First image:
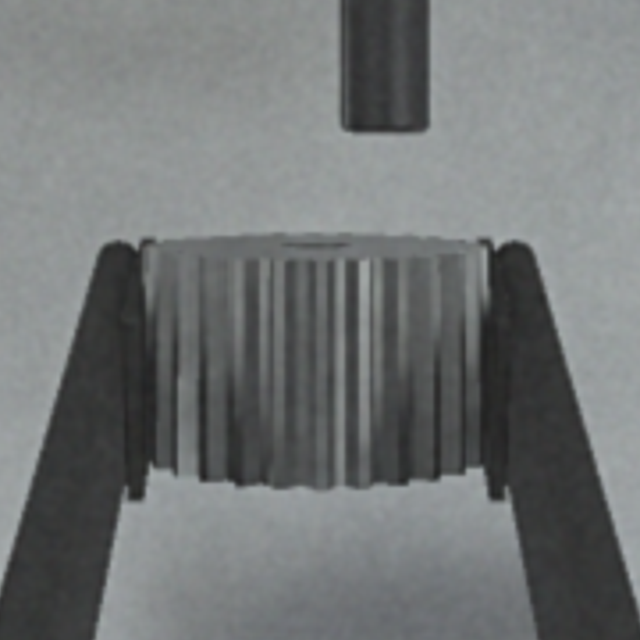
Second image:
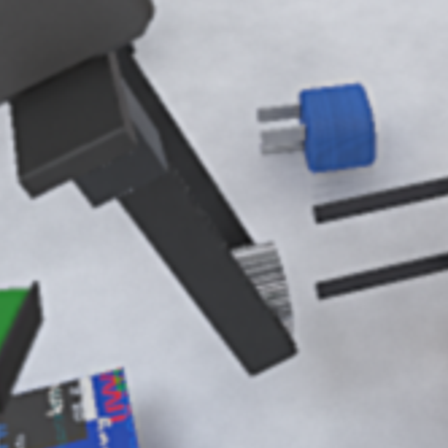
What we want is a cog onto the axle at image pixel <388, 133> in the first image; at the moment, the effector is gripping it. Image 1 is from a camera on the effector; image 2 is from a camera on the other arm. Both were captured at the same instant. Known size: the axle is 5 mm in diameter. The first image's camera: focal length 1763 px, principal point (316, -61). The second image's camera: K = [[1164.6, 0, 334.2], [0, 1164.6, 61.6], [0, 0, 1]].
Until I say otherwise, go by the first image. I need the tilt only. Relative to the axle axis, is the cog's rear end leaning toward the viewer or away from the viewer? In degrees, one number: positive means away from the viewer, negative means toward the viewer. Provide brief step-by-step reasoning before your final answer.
Leading end at (316, 245)
10 mm back along its center line: (316, 382)
If it were straight, that would be at (316, 382)
The difference has a component of 0.3 px away from the viewer
At about 1.96 px/mm, that's 0.3 / 1.96 = 0.2 mm
Its rear end leans asin(0.2 / 10) = 1° that way, so its leading end points toward the viewer
Answer: 1
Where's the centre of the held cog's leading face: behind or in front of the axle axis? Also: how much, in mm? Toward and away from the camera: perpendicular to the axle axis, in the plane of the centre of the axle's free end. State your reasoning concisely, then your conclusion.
The first image: leading end at (316, 245), axle at (388, 133)
The second image: leading end at (282, 288), axle at (313, 215)
Let g be the gap along the axis, d the offset away from the first image's camera, and s the offset to the right in the first image
s ≈ -4.7 mm
In the first image it looks 8.2 mm out along the axis: 1.0 g = 8.2
In the second image it looks 17.1 mm across the axis (down is positive): 0.71 d + 0.7 s = 17.1
Solving: g = 8.2 mm, d = 28.7 mm
Answer: 28.7 mm behind
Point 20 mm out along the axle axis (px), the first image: (389, 484)
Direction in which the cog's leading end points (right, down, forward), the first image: [0.00, -1.00, 0.09]
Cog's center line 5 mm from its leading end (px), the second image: (264, 292)
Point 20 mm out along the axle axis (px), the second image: (236, 232)
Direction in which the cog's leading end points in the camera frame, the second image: [0.96, -0.19, 0.21]
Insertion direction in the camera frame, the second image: [0.96, -0.18, 0.22]
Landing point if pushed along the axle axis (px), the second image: (312, 281)
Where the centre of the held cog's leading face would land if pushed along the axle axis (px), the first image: (316, 132)
